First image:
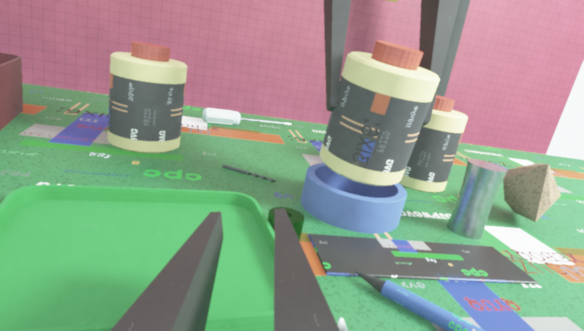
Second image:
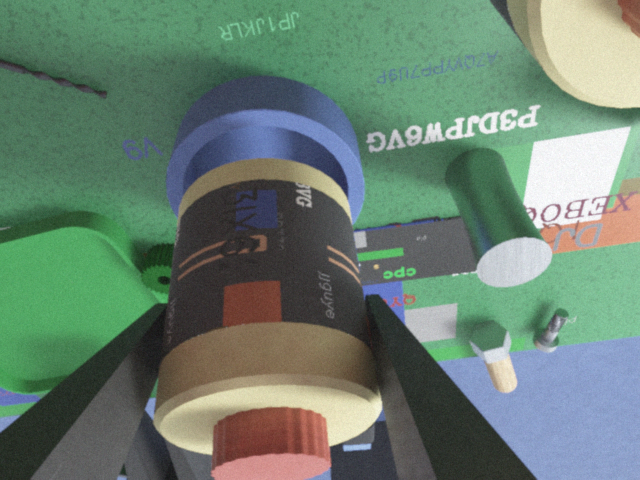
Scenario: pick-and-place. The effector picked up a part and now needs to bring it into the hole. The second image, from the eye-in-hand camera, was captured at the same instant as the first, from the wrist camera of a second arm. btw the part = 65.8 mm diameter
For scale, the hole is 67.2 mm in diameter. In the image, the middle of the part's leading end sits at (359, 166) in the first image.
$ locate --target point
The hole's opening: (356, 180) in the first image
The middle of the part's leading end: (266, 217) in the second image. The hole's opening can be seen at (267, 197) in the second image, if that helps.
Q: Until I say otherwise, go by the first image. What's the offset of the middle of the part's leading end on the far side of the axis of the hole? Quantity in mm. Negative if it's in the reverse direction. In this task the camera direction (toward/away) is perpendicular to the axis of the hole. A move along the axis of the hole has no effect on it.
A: -0.3
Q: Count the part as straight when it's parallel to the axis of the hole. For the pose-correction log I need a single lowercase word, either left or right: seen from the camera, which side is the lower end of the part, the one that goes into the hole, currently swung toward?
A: left
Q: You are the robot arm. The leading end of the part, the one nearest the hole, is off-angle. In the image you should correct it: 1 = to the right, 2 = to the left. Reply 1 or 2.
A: 1
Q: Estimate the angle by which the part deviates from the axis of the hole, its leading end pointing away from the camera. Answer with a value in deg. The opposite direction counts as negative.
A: 6
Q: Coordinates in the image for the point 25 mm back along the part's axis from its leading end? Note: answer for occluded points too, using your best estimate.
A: (369, 136)
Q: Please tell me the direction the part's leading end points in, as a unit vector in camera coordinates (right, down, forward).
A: [-0.23, 0.89, 0.40]
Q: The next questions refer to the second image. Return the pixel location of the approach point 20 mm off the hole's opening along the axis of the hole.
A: (265, 231)
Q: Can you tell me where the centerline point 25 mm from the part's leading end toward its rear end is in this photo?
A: (267, 269)
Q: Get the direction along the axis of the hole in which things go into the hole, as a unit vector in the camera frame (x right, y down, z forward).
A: [-0.05, -0.71, 0.70]
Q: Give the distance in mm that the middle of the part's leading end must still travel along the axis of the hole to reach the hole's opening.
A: 12.0 mm
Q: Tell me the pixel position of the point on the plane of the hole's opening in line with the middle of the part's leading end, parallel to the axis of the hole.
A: (267, 197)
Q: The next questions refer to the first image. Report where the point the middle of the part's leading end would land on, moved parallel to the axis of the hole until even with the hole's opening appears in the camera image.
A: (356, 180)
